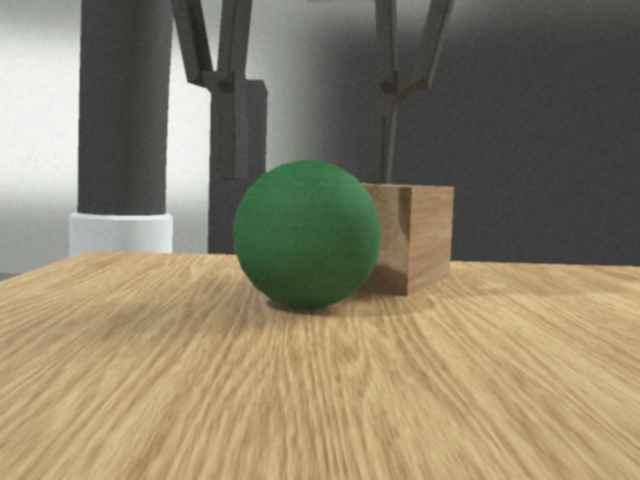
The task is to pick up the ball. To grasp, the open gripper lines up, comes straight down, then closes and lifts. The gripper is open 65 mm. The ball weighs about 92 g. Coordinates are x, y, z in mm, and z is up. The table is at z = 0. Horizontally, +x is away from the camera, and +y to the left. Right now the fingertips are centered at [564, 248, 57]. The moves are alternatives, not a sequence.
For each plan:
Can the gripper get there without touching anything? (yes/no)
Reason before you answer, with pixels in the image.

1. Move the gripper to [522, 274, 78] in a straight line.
Path of the gripper's tip: [304, 181] to [243, 130]
Height above the table: 57 mm to 78 mm
Nothing is in the way.
Answer: yes

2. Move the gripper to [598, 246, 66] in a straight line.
Path of the gripper's tip: [304, 181] to [311, 162]
Height above the table: 57 mm to 66 mm
Nothing is in the way.
Answer: yes

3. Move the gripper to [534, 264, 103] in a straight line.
Path of the gripper's tip: [304, 181] to [270, 73]
Height above the table: 57 mm to 103 mm
Nothing is in the way.
Answer: yes
